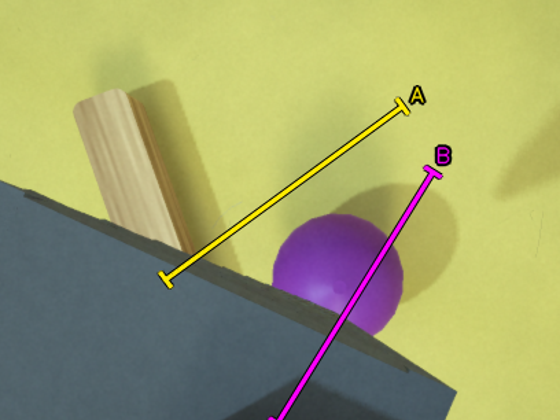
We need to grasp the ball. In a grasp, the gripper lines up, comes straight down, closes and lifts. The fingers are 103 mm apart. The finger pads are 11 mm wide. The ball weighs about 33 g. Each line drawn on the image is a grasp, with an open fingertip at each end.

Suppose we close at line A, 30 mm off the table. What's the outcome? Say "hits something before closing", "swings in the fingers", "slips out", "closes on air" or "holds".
closes on air
